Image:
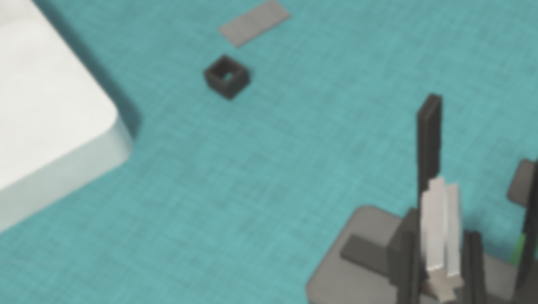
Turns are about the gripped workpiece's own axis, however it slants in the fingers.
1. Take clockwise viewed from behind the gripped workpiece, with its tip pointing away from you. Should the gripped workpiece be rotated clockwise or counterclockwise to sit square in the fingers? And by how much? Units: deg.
Clockwise, 18.7°
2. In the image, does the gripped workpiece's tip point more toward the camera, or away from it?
Away
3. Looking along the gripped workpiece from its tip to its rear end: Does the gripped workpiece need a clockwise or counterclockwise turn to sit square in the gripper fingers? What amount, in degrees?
Counterclockwise, 18.7°
